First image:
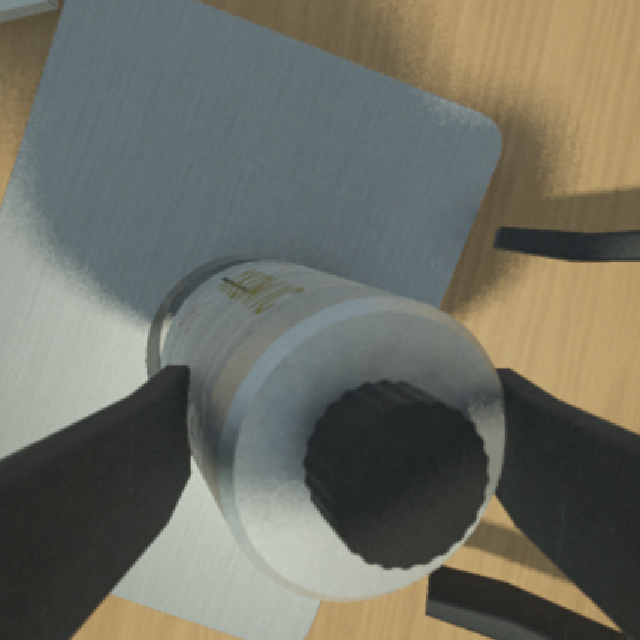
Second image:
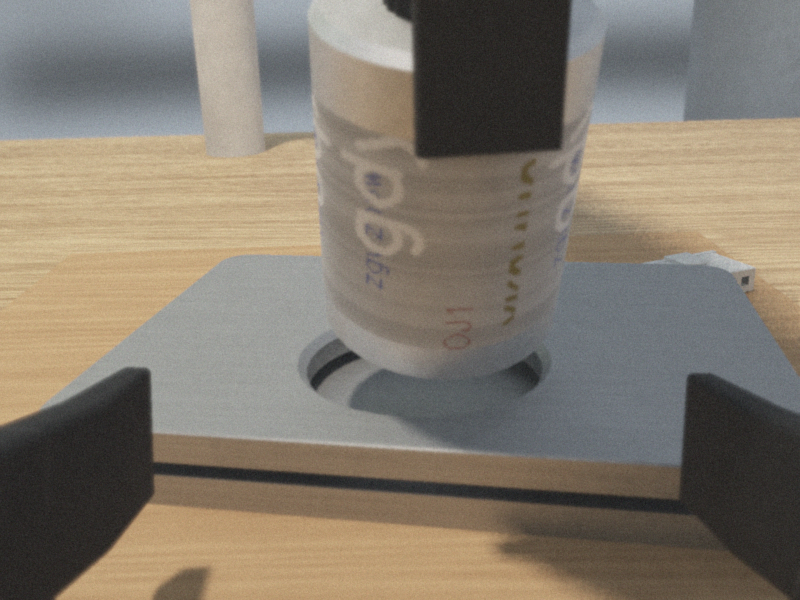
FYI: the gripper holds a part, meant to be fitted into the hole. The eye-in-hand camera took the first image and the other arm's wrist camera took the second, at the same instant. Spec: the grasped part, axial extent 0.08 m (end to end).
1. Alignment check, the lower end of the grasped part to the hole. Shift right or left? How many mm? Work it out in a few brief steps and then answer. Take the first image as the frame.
Leading end at (264, 362), hole at (255, 361)
Gap along the axis ≈ 13.9 mm
Pushed straight in, it lands at (267, 350)
Its miss has a component of 12.5 px right
Scale that way ≈ 3.71 px/mm
Offset = 12.5 / 3.71 = 3.4 mm
Final answer: left, 3.4 mm
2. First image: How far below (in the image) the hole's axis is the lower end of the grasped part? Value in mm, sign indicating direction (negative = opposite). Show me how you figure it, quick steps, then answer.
Leading end at (264, 362), hole at (255, 361)
Gap along the axis ≈ 13.9 mm
Pushed straight in, it lands at (267, 350)
Its miss has a component of 11.0 px up in the image
Scale that way ≈ 3.63 px/mm
Offset = 11.0 / 3.63 = 3.0 mm
Final answer: -3.0
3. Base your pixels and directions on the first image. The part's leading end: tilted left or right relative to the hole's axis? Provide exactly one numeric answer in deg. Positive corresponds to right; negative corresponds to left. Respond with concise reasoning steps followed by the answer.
Leading end at (264, 362)
50 mm back along its center line: (337, 422)
If it were straight, that would be at (245, 423)
The difference has a component of 91.1 px right
At about 5.49 px/mm, that's 91.1 / 5.49 = 16.6 mm
Its tail end leans asin(16.6 / 50) = 19° that way, so its leading end points left
Final answer: -19
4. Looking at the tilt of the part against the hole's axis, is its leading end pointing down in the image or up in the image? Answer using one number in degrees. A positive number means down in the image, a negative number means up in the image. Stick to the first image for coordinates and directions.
-1
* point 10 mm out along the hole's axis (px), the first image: (252, 370)
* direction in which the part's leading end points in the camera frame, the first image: [-0.34, -0.15, 0.93]
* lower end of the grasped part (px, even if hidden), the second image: (438, 304)
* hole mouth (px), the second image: (423, 356)
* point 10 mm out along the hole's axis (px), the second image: (422, 316)
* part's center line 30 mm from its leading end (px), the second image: (445, 191)
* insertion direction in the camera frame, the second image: [0.03, 0.94, 0.35]
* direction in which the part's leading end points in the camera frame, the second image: [-0.01, 0.77, 0.64]
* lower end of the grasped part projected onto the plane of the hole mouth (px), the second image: (439, 360)
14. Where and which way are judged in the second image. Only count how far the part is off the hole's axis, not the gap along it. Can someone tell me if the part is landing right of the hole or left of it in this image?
It's landing right of it.
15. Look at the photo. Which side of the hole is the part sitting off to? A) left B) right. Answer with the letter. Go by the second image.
B
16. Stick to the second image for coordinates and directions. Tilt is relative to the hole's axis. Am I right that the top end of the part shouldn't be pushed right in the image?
Yes
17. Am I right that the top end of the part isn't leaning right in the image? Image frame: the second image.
No
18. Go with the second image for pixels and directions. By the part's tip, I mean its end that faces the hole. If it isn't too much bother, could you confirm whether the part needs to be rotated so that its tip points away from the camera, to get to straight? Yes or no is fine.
No
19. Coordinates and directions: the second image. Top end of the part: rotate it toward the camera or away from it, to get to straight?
Away
